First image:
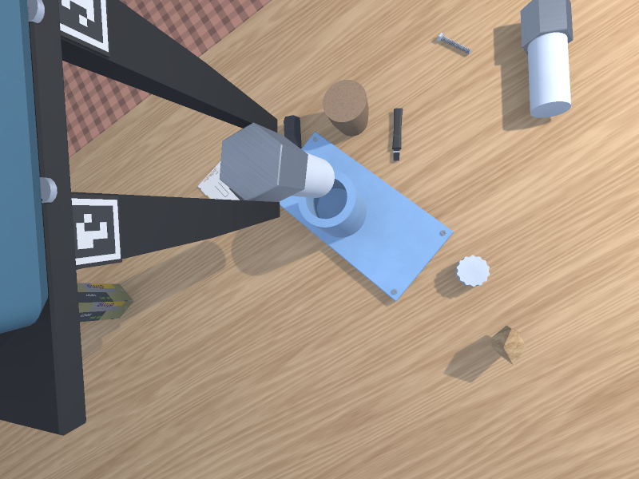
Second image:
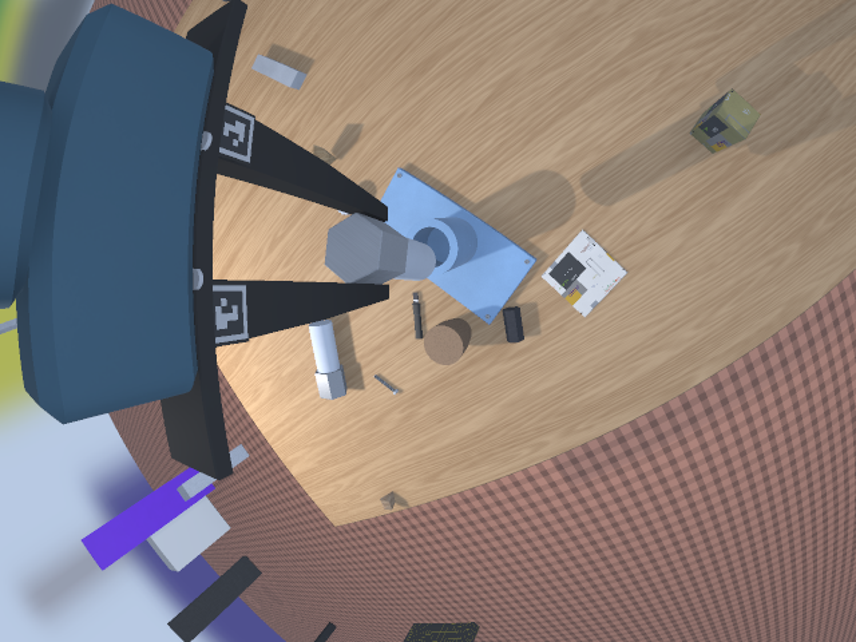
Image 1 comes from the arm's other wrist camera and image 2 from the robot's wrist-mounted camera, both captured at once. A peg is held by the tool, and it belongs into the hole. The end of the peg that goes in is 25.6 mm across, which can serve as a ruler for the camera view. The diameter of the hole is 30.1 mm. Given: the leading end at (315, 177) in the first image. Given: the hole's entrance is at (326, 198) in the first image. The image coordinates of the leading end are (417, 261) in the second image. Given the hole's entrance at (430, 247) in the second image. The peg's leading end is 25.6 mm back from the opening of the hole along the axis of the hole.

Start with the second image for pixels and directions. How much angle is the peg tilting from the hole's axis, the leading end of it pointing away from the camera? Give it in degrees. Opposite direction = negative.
+7

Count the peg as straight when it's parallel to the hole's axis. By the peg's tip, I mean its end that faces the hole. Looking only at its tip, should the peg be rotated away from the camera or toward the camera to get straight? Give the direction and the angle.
Toward the camera, 7°

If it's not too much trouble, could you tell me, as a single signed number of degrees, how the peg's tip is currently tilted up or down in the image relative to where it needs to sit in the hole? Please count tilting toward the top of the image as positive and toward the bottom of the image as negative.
-11°

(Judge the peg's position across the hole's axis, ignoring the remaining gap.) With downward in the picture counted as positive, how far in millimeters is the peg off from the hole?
+7.0 mm
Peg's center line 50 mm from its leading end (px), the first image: (282, 170)
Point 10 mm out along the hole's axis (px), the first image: (322, 194)
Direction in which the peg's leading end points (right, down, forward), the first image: [0.34, -0.07, 0.94]
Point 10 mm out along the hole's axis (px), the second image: (424, 248)
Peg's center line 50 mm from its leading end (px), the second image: (383, 254)
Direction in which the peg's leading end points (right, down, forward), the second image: [0.34, -0.07, 0.94]
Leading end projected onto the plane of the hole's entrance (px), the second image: (432, 256)
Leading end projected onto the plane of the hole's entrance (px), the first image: (325, 188)
